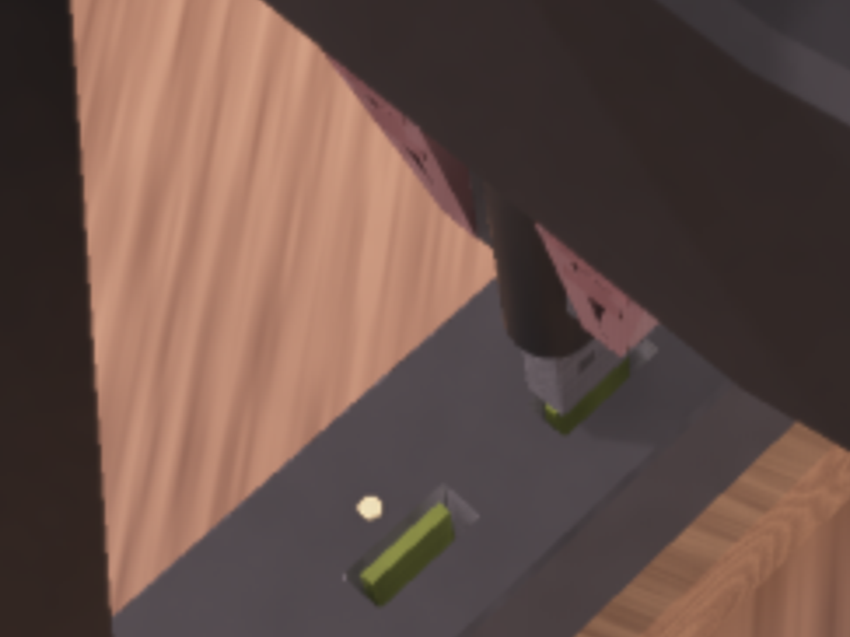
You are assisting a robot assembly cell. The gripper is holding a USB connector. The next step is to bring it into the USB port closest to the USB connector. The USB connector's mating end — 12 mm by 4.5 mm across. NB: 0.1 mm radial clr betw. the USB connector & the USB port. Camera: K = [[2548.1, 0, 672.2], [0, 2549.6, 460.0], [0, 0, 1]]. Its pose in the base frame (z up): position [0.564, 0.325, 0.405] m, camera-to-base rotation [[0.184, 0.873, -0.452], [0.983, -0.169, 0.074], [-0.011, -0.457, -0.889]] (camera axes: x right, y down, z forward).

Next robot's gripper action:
It's lined up and straight, so push it straight in.

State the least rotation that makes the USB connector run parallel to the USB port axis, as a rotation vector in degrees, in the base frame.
[0, 0, 0]

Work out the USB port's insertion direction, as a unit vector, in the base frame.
[0.00, 0.00, -1.00]

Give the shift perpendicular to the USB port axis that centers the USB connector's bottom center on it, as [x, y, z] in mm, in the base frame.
[0.0, 0.0, 0.0]

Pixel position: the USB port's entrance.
(593, 377)

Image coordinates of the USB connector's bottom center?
(591, 359)

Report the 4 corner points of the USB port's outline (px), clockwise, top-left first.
(526, 405), (621, 318), (659, 349), (564, 437)

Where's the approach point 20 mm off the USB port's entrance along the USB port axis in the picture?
(584, 260)

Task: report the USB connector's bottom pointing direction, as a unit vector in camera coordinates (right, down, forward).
[0.01, 0.45, 0.89]

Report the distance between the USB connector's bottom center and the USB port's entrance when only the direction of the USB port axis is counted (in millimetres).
3.4 mm

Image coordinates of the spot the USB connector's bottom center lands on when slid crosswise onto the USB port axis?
(592, 358)

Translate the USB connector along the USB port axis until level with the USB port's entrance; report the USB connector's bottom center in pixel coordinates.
(593, 377)

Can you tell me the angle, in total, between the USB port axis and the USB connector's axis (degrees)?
0°
